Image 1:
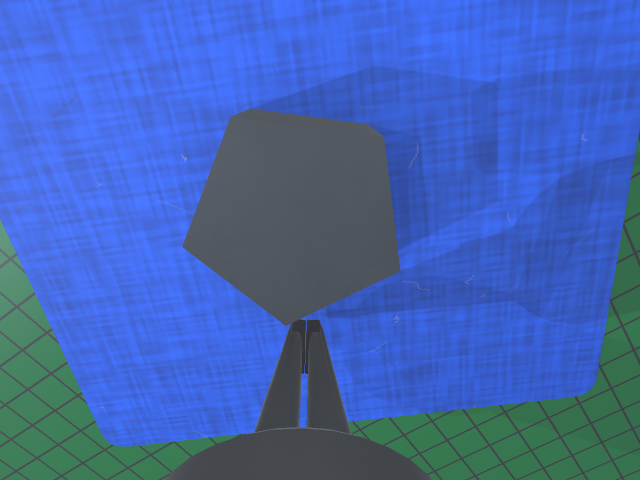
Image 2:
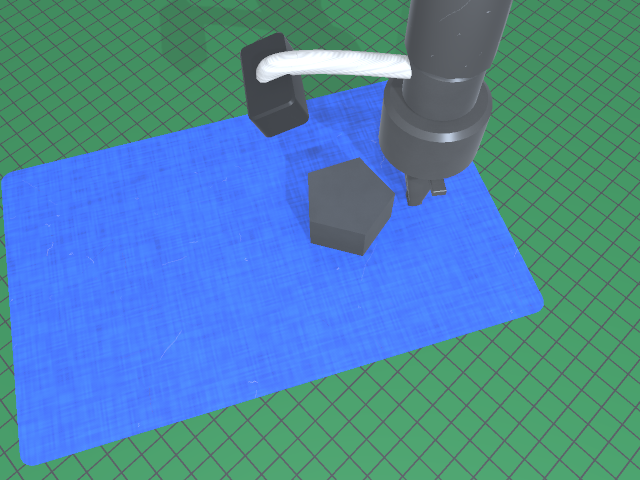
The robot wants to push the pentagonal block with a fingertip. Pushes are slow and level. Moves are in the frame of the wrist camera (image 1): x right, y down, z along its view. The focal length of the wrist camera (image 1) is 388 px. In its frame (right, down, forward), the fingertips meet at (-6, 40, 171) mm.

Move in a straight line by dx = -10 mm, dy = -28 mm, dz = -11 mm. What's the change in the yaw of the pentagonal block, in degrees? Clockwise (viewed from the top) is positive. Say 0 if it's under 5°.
13

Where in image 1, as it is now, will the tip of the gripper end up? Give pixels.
(280, 269)

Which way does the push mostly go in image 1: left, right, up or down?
up

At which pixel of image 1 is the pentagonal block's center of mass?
(299, 208)

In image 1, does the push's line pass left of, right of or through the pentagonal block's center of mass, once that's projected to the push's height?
Left of it

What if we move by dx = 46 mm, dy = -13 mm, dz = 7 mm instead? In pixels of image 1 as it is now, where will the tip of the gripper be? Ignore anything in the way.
(406, 299)

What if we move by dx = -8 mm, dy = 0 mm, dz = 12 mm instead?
(290, 324)

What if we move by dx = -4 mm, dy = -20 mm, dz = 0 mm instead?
(297, 285)

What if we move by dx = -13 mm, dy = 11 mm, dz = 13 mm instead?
(280, 347)
